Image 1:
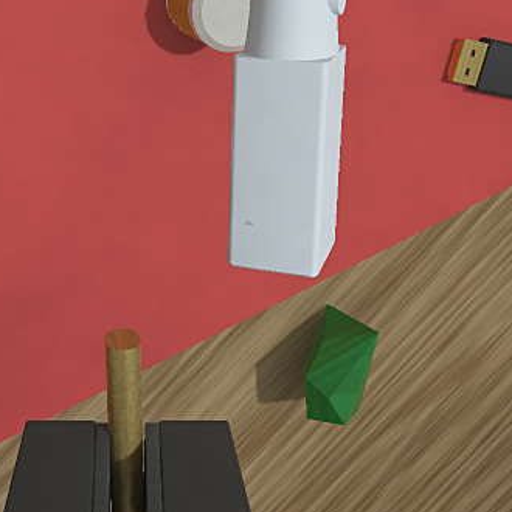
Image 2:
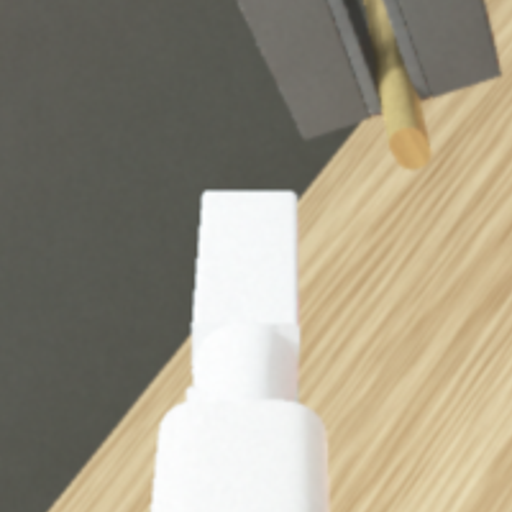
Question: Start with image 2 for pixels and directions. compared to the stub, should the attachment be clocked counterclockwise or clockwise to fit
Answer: counterclockwise

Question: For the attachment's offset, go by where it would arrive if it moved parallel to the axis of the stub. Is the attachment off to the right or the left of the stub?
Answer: It's off to the left.

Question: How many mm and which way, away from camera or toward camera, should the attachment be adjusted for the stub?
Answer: 2.4 mm toward the camera.

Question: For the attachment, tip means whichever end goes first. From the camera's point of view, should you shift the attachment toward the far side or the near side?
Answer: The near side

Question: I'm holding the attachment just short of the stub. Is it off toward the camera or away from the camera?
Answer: It's off away from the camera.
